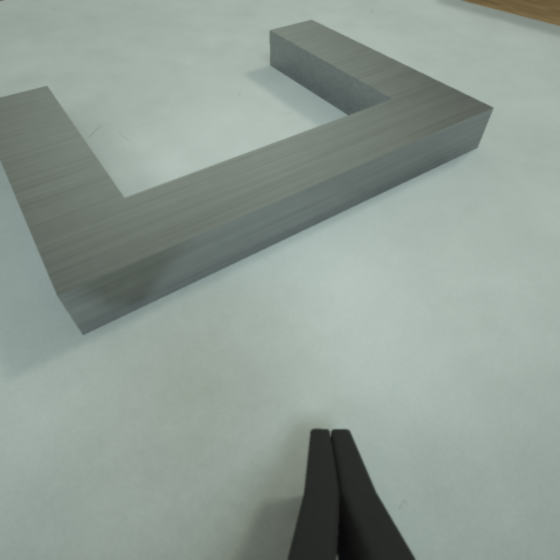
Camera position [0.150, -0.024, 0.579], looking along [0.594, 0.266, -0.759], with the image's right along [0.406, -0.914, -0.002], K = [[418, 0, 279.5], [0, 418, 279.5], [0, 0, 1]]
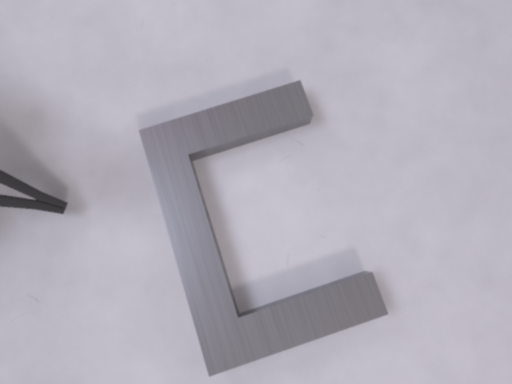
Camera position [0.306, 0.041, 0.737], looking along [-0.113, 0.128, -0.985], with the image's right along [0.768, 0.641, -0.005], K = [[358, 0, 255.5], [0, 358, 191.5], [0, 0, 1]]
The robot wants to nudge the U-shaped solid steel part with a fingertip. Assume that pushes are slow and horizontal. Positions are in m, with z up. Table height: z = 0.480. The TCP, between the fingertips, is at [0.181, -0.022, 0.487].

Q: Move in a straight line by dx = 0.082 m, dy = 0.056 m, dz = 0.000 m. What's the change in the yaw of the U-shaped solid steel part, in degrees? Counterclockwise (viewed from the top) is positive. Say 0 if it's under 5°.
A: 0

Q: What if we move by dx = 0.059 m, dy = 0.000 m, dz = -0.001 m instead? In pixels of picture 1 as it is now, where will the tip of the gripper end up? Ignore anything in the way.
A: [395, 274]

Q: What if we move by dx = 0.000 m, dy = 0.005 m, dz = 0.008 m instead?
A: [310, 439]
